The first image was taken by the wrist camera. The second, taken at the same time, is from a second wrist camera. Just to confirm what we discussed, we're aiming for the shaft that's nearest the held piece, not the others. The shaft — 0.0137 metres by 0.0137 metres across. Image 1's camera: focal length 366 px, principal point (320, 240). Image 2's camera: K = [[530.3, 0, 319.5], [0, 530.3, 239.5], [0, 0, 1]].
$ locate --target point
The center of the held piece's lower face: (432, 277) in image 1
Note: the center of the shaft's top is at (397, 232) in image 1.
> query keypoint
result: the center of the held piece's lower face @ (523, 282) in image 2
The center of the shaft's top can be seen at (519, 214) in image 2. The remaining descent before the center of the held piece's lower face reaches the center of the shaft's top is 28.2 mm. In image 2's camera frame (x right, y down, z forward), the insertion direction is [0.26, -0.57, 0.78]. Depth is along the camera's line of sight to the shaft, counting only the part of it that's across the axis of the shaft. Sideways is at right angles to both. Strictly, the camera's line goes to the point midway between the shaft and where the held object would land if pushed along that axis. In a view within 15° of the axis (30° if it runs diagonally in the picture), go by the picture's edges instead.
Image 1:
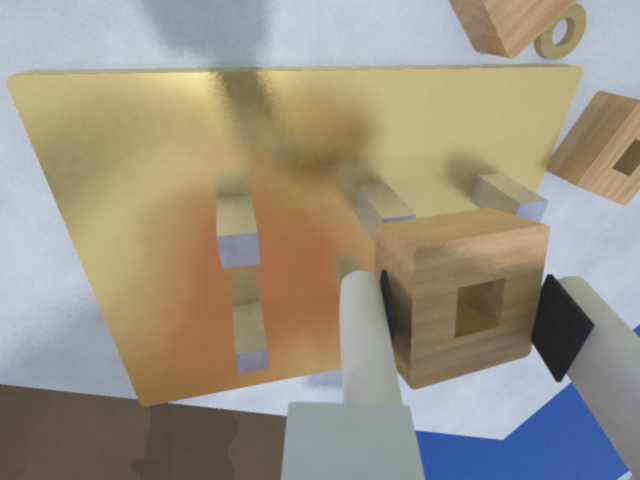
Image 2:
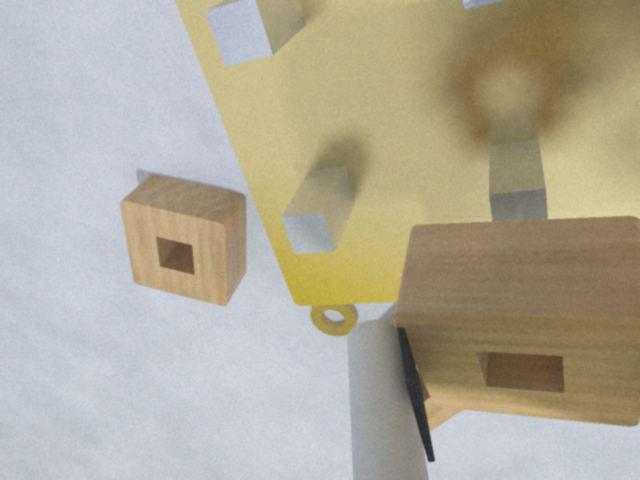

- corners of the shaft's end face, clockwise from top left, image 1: (382, 218), (416, 215), (410, 245), (378, 249)
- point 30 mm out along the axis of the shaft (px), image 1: (435, 281)
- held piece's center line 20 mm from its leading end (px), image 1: (476, 305)
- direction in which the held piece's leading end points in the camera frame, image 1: [-0.31, -0.29, 0.91]
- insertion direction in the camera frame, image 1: [-0.24, -0.54, 0.81]
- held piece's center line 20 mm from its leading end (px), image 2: (521, 366)
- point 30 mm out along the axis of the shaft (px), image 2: (524, 288)
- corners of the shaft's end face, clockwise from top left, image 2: (488, 194), (546, 188), (549, 233), (494, 238)
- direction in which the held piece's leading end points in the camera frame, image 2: [0.25, -0.77, 0.59]
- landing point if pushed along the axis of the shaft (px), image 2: (519, 214)
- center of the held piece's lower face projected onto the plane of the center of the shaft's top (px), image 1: (397, 232)
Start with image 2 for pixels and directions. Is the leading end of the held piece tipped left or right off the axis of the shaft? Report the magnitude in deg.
right, 4°
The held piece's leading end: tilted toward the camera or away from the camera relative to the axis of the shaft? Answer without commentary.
toward
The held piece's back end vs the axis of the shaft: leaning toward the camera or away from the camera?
away
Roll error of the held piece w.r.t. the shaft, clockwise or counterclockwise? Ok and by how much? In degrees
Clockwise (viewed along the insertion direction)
0°
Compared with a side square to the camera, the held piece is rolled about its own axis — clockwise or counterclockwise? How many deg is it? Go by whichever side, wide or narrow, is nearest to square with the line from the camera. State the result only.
counterclockwise, 5°
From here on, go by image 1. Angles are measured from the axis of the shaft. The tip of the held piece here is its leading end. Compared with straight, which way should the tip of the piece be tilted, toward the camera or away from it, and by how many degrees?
Toward the camera, 9°
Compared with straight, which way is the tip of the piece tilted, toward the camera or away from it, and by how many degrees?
Away from the camera, 9°
